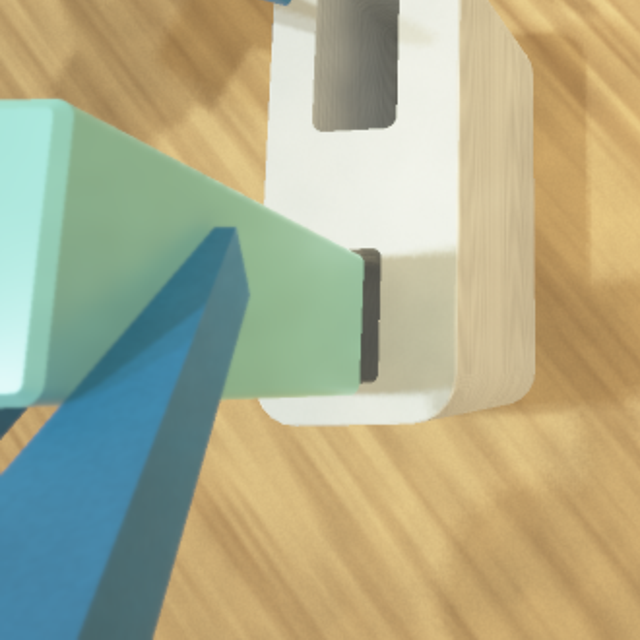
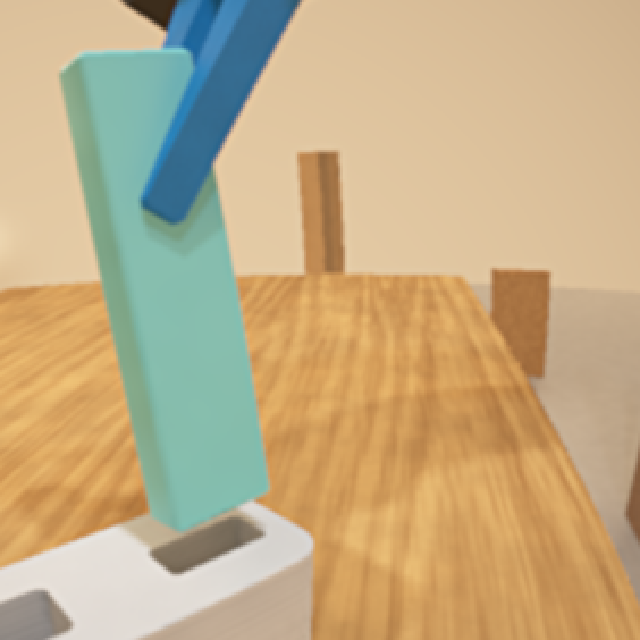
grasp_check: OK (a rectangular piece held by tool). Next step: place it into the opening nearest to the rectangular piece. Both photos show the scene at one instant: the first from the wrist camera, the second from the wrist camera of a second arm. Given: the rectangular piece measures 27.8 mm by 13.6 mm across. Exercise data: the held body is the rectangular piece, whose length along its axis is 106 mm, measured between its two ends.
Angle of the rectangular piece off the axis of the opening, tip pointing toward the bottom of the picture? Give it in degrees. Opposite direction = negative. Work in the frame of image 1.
2

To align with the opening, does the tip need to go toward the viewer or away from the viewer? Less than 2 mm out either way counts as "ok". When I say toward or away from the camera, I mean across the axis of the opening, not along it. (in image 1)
ok

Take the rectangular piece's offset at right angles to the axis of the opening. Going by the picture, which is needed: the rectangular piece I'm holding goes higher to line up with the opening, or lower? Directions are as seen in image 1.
higher

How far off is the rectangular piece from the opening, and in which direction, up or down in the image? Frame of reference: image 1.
2.2 mm down

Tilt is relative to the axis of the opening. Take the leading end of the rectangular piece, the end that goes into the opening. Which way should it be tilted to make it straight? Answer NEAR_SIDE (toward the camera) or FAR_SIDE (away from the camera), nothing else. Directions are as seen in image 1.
NEAR_SIDE

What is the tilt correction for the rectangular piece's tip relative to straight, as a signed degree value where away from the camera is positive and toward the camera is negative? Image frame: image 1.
-7°
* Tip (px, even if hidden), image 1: (328, 324)
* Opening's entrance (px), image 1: (348, 315)
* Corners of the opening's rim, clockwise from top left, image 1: (319, 250), (381, 247), (378, 383), (314, 384)
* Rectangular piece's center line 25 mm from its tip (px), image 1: (286, 315)
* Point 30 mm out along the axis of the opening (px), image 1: (279, 308)
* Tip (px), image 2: (211, 506)
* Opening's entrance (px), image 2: (207, 543)
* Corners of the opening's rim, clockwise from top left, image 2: (144, 552), (235, 514), (269, 534), (174, 577)
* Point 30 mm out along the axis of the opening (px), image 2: (198, 431)
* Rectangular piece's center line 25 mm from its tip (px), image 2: (193, 408)
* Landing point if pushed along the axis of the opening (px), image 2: (214, 540)
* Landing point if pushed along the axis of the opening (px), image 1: (348, 326)

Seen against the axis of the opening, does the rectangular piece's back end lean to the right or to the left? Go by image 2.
Left

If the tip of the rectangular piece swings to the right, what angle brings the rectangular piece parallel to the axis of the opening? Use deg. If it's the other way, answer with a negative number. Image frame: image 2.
-5
